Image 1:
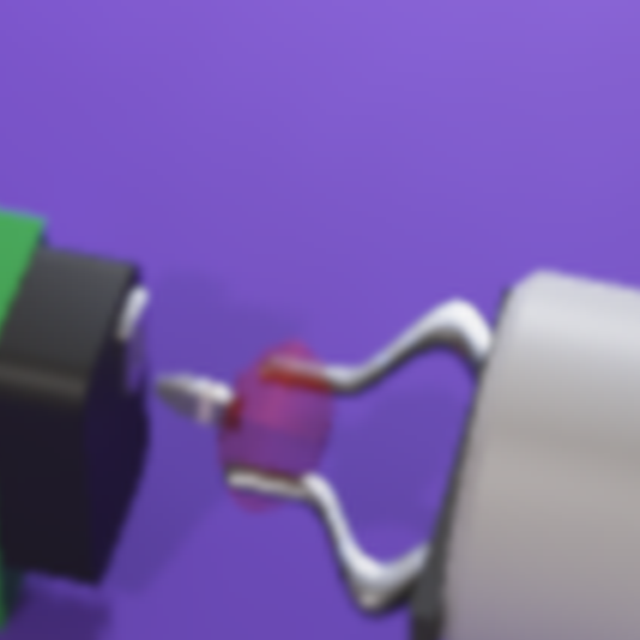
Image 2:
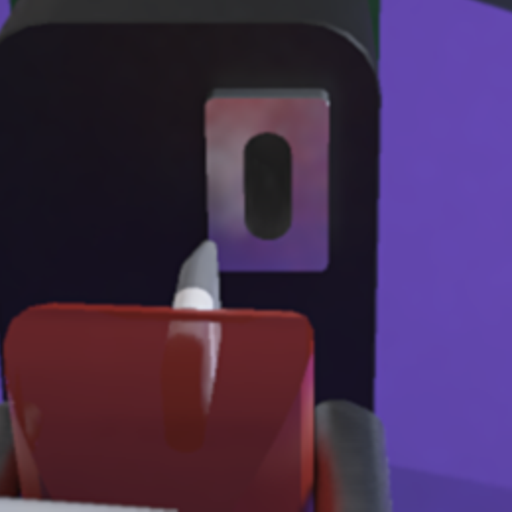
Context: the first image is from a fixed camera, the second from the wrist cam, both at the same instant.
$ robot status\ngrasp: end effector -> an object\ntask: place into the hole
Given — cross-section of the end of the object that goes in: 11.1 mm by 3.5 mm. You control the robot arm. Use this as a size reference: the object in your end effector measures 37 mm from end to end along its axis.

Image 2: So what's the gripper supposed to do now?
Swing the object's back end 2 deg right and 8 deg closer to the camera, pivoting on its tip. Move the object 5.3 mm right and 5.8 mm closer to the camera. Then slide it straight in.
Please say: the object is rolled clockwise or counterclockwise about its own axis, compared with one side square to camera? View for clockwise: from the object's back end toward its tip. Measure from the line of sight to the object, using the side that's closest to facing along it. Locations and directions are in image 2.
counterclockwise
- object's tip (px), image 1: (155, 386)
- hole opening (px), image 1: (138, 345)
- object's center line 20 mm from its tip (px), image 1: (245, 417)
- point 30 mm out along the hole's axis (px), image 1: (276, 373)
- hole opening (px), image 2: (267, 187)
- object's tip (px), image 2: (209, 259)
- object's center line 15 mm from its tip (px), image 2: (188, 371)
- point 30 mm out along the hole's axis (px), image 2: (257, 375)
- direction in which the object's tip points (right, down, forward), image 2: [0.05, -0.42, 0.90]
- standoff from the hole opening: 5.2 mm
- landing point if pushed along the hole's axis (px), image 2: (212, 231)
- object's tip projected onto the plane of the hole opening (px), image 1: (131, 382)
